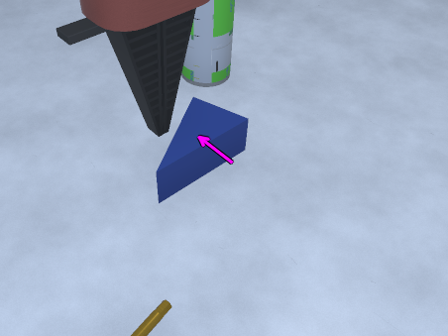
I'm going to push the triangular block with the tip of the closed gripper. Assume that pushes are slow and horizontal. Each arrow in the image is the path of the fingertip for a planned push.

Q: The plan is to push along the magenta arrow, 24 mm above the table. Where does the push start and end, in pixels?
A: From (231, 162) to (199, 137)

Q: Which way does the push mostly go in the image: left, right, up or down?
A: left

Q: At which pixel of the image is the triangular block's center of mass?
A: (200, 143)

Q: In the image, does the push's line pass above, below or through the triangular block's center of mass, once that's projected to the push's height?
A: Through it

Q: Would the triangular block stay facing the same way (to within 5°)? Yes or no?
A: Yes
